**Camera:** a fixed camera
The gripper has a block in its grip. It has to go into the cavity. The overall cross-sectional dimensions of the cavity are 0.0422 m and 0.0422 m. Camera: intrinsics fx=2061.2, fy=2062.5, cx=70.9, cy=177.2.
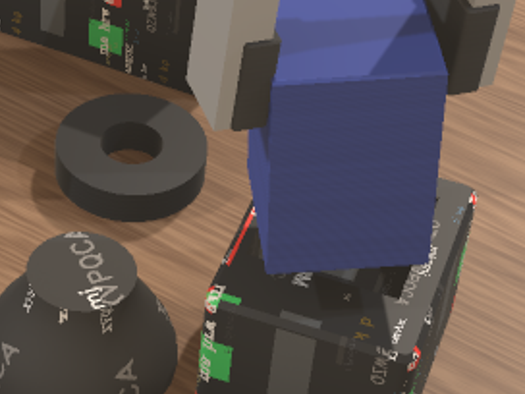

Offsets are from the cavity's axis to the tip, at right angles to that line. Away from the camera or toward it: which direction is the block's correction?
Away from the camera.
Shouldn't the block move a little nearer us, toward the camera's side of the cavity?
No
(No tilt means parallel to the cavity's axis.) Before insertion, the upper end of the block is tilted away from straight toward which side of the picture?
Left
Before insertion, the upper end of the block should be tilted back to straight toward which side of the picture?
Right
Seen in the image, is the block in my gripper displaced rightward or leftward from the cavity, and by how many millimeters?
Leftward, 2.6 mm
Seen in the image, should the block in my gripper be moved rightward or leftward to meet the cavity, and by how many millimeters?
Rightward, 2.6 mm
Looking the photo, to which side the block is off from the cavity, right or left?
Left
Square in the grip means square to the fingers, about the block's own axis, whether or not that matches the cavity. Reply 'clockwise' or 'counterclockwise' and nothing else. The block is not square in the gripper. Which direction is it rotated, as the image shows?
clockwise
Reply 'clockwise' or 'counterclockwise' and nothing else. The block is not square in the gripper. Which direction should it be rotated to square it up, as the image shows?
counterclockwise
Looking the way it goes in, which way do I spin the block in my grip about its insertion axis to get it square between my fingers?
Counterclockwise
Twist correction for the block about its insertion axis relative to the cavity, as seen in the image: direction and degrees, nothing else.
clockwise 25°
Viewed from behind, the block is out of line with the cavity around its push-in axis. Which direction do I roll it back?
Clockwise
